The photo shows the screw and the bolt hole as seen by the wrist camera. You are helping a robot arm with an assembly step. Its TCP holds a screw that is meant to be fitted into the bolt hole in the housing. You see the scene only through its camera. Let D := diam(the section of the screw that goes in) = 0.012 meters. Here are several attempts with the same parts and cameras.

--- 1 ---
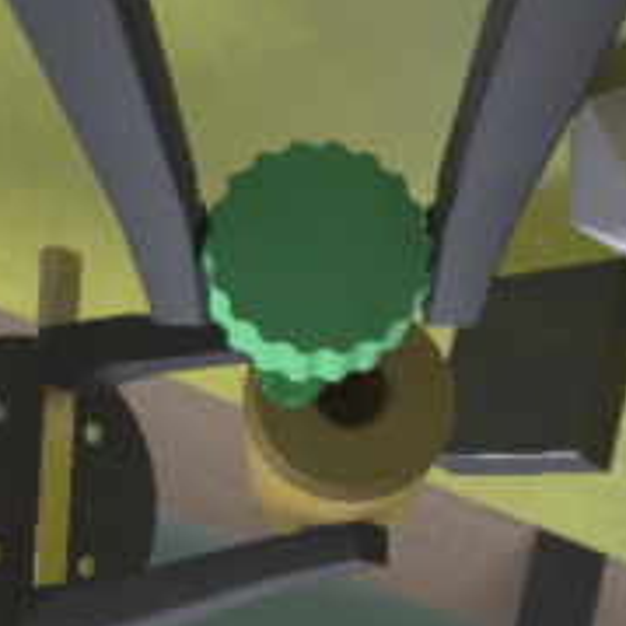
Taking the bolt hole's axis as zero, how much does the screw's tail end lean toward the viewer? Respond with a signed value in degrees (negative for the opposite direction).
0
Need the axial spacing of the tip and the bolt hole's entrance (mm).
7 mm

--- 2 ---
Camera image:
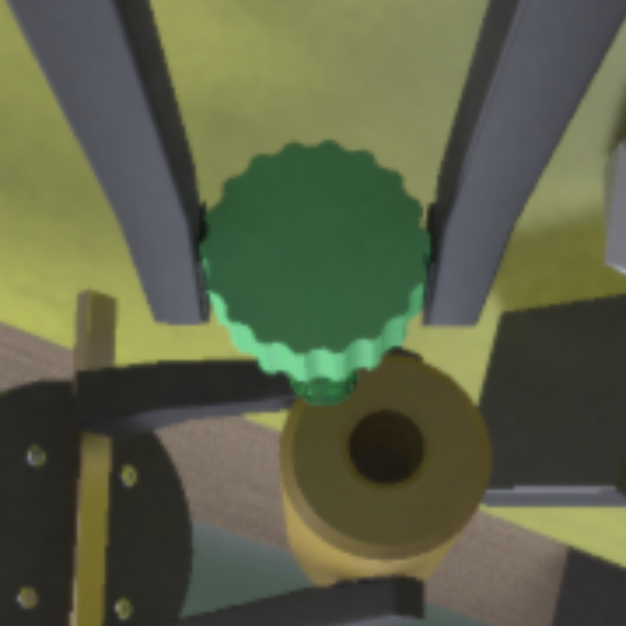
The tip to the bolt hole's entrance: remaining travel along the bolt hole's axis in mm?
Can't tell exactly when looking along the axis: probably 2 to 24 mm. A side view would settle it.

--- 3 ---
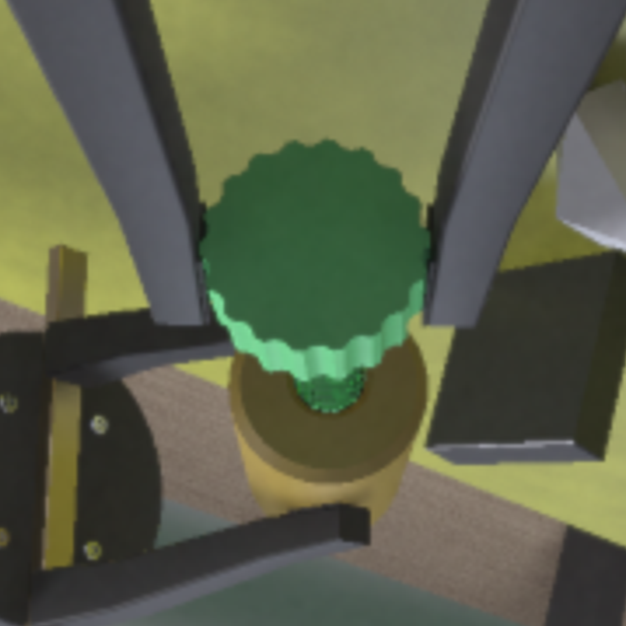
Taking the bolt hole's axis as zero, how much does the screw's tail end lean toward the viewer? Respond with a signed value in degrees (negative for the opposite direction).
-1
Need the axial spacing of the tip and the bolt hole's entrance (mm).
20 mm

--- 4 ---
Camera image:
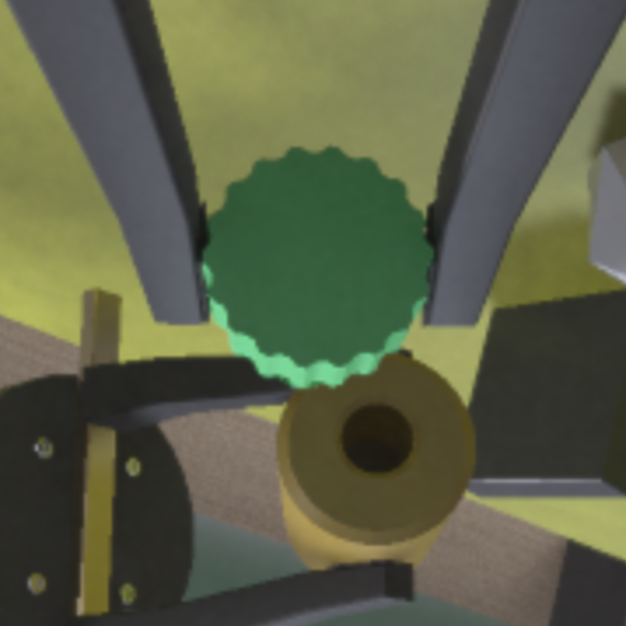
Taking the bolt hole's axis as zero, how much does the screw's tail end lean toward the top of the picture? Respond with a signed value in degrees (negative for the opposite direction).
-5
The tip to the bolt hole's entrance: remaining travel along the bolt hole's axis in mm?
Can't tell exactly when looking along the axis: probably 14 to 38 mm. A side view would settle it.

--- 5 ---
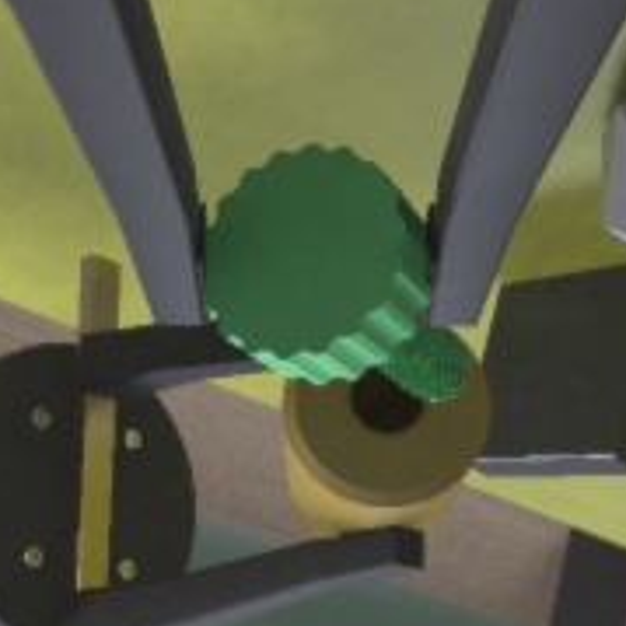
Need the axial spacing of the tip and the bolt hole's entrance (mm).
15 mm

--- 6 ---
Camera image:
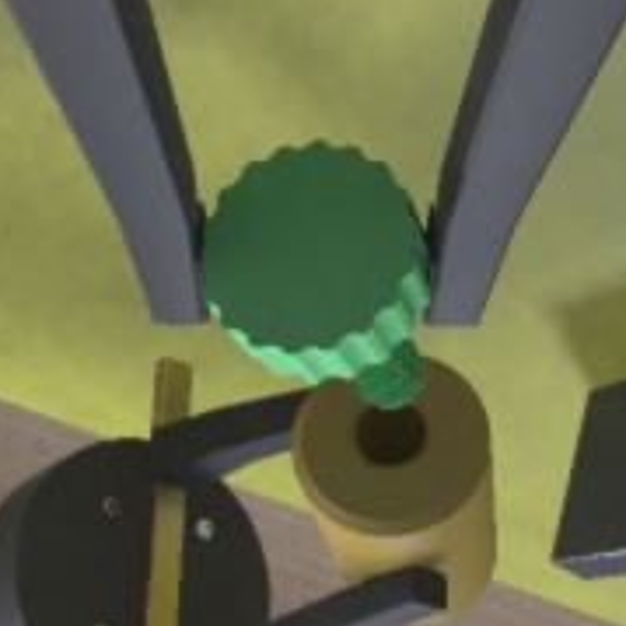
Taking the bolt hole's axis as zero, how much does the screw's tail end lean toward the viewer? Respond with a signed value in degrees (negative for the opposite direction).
6
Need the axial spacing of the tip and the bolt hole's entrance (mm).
23 mm

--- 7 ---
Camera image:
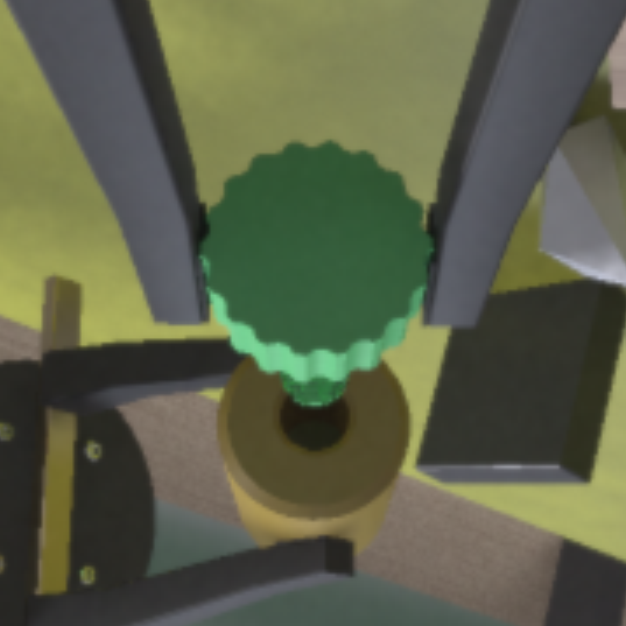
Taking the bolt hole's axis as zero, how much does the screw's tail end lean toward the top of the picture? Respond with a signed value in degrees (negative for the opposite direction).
0
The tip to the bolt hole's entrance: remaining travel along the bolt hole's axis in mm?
Can't tell exactly when looking along the axis: probably 19 to 43 mm. A side view would settle it.

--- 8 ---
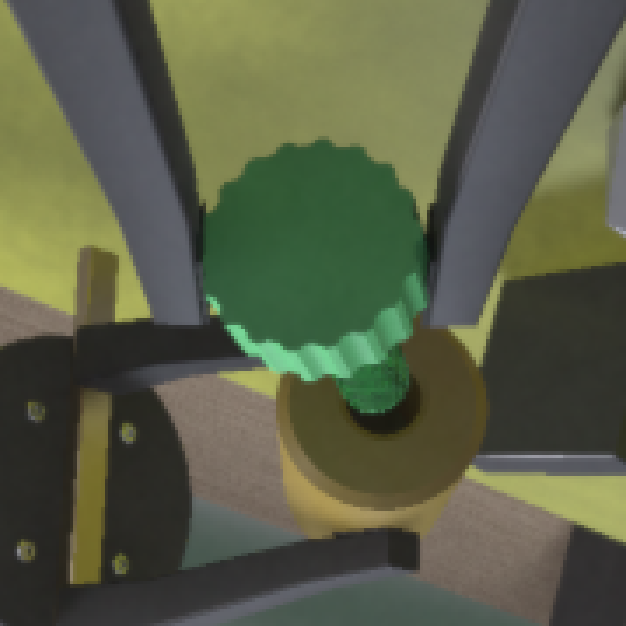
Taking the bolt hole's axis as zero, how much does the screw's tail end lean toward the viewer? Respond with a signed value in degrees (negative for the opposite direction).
0
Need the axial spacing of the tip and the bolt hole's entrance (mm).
9 mm
